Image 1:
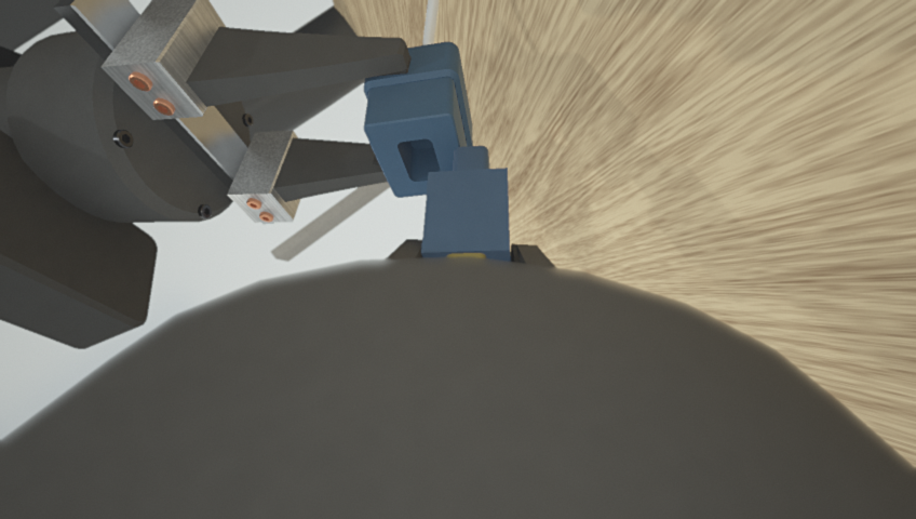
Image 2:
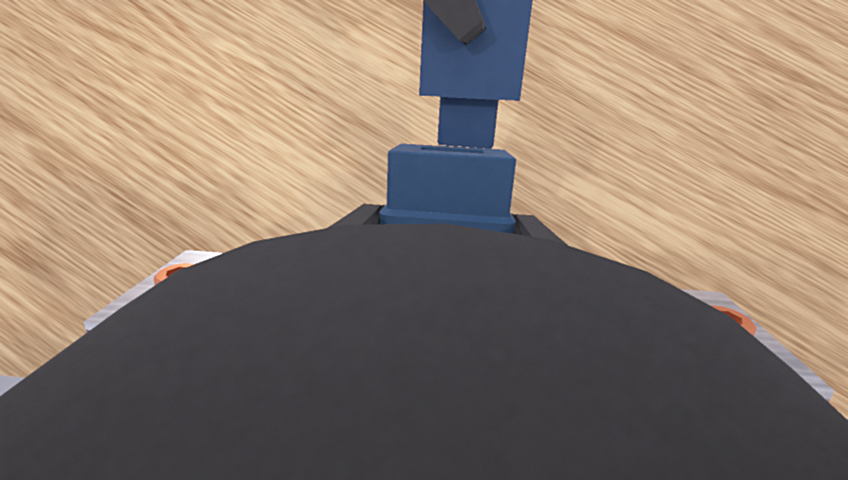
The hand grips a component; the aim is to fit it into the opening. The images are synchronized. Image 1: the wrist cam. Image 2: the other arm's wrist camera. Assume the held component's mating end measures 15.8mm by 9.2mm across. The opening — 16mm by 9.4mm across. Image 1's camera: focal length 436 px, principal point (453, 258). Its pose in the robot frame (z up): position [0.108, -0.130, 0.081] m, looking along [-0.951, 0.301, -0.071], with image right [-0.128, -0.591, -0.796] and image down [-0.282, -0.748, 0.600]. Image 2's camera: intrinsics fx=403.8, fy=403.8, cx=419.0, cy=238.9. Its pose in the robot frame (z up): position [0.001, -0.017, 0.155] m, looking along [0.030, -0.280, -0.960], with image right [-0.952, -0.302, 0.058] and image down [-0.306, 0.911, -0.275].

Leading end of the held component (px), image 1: (473, 165)
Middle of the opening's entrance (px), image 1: (420, 161)
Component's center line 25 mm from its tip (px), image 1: (471, 242)
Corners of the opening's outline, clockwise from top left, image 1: (395, 142), (431, 138), (443, 178), (411, 182)
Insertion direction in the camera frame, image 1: [0.00, -0.87, 0.50]
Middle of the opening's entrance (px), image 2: (451, 149)
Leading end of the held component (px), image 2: (465, 145)
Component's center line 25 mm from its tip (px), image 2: (473, 49)
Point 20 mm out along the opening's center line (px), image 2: (458, 64)
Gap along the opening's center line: 0 mm
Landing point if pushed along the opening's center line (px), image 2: (465, 146)
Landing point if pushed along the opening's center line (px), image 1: (473, 164)
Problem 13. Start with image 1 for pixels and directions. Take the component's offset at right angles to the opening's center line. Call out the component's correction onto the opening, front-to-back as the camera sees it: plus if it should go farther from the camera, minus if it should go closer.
-1 mm
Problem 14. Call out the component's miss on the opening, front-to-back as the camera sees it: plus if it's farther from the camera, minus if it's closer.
+1 mm
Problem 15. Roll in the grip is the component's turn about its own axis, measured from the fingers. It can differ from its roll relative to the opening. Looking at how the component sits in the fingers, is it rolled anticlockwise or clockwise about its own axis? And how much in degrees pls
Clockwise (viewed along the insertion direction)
Anticlockwise, 7 degrees
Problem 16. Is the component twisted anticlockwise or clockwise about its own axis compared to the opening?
Clockwise
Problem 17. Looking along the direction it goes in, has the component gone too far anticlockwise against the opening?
No
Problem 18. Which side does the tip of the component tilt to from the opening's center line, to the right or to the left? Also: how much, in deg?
Right, 2 degrees
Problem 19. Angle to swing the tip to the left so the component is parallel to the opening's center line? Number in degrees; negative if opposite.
2
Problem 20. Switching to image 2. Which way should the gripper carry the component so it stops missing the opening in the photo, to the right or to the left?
It should carry it to the left.
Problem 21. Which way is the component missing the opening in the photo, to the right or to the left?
It's missing it to the right.
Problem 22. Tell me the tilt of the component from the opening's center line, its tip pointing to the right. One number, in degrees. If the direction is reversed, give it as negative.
0
